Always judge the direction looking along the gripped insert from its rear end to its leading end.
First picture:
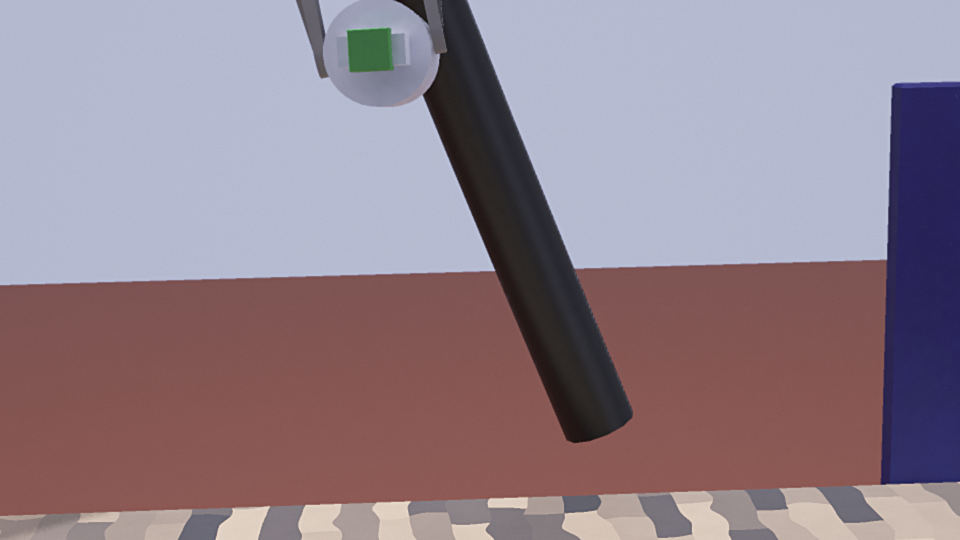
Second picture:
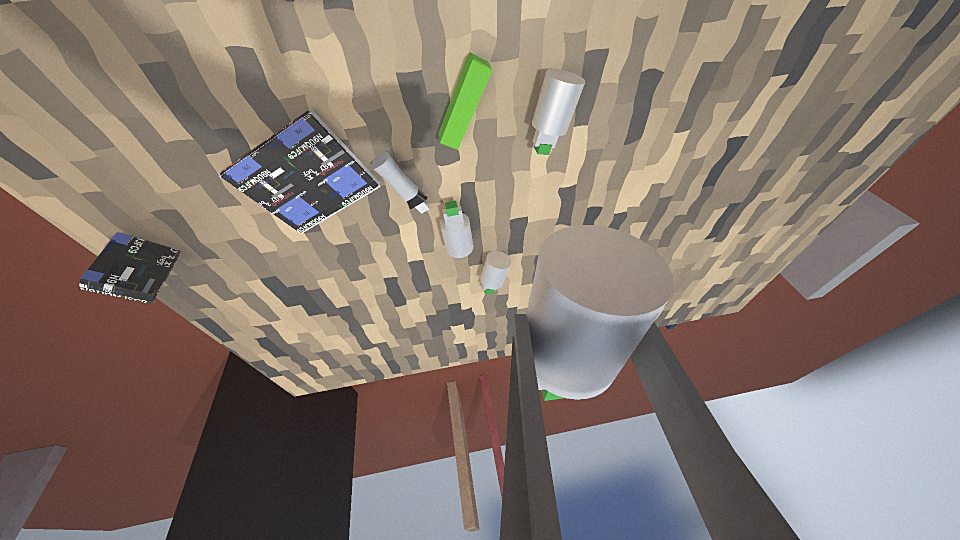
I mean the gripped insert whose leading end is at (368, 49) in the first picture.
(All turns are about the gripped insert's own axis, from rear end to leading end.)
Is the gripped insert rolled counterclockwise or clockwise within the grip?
Counterclockwise
